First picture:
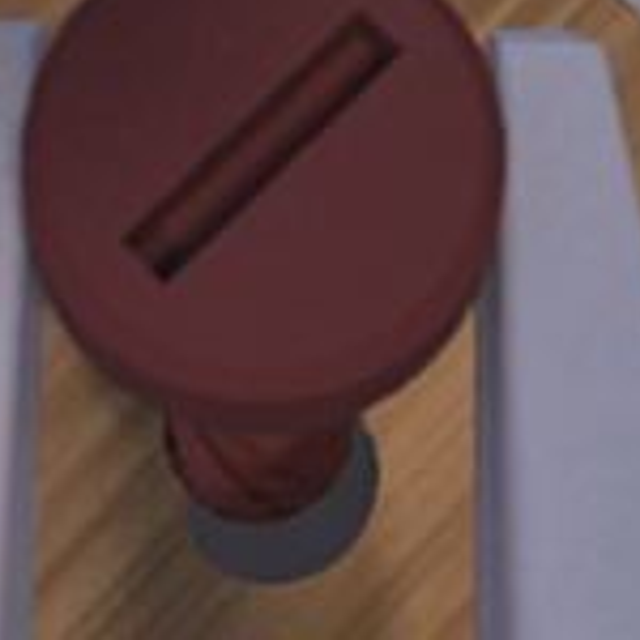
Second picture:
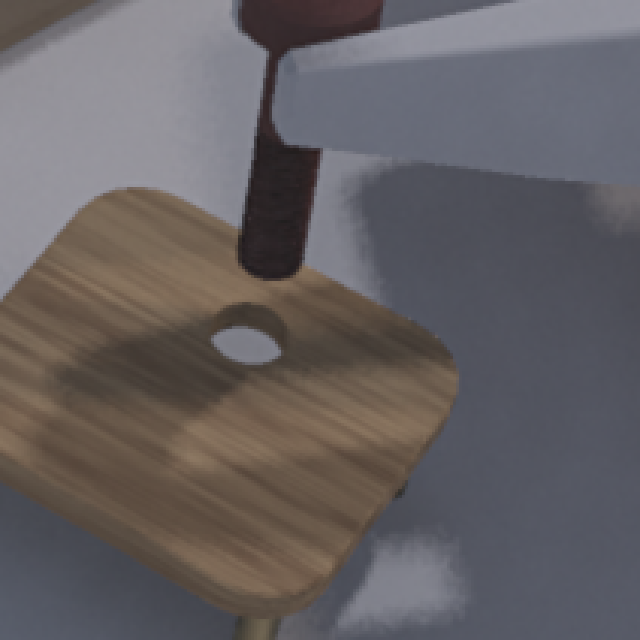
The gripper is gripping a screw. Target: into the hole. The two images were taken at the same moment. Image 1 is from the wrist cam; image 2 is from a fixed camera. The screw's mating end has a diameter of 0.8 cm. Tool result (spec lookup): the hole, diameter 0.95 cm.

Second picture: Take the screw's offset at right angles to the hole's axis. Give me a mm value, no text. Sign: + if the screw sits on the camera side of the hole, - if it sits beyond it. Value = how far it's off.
-1.0

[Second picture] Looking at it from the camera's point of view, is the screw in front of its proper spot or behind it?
behind

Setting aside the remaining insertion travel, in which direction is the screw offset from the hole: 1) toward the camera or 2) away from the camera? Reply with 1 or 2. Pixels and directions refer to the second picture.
2

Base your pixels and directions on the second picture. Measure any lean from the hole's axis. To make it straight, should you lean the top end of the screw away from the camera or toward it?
toward

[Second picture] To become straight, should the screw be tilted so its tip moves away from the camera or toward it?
It should be tilted so its tip moves away from the camera.

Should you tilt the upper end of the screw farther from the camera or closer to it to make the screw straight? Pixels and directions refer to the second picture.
closer

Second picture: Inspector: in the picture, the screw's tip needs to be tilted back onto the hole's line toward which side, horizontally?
Left

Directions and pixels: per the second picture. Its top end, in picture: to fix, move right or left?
right

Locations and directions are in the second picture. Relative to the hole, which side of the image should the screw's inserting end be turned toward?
Left
